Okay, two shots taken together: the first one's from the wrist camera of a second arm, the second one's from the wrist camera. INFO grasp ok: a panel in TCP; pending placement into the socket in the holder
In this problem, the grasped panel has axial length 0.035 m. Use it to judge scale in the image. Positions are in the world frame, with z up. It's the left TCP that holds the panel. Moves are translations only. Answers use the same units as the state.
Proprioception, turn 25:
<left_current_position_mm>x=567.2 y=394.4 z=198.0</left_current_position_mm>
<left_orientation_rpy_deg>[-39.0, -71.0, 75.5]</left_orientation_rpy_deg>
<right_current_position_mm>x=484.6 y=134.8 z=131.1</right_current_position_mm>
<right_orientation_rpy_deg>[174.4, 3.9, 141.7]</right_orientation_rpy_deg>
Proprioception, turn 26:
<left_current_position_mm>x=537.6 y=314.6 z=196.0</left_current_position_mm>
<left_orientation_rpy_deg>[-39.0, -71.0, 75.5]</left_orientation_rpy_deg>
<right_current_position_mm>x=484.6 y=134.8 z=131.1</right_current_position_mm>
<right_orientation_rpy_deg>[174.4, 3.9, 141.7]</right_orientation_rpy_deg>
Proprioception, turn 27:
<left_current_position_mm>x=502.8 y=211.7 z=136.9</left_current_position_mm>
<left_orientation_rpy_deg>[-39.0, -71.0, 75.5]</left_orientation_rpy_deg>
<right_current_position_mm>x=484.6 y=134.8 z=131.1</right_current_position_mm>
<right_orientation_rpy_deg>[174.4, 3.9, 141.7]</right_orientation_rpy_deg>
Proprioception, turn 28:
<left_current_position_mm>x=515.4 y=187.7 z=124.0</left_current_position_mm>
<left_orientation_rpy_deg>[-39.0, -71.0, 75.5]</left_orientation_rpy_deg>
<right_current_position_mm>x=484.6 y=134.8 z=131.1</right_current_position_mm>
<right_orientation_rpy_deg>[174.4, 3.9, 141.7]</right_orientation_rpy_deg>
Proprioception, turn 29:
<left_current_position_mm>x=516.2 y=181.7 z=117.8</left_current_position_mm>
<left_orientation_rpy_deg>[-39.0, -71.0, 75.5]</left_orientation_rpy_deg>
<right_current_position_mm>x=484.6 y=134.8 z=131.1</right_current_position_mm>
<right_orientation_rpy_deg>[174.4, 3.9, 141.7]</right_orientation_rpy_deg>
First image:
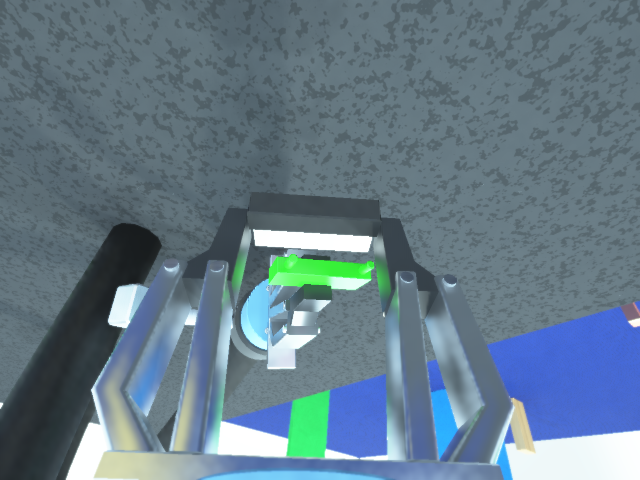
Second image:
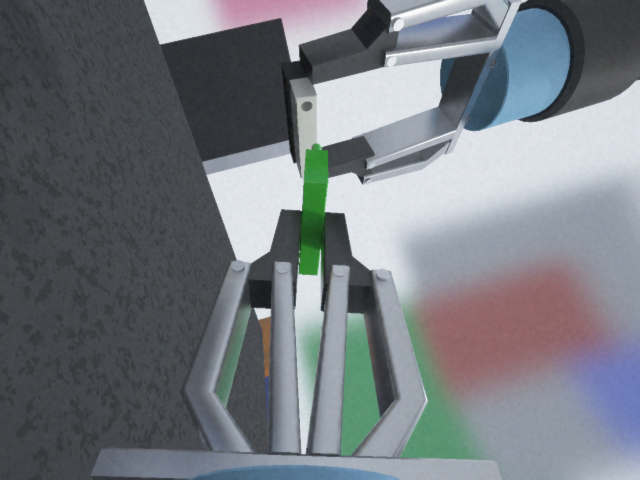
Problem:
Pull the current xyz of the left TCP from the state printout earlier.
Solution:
x=516.2 y=181.7 z=117.8

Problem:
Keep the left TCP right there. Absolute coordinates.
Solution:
x=516.2 y=181.7 z=117.8
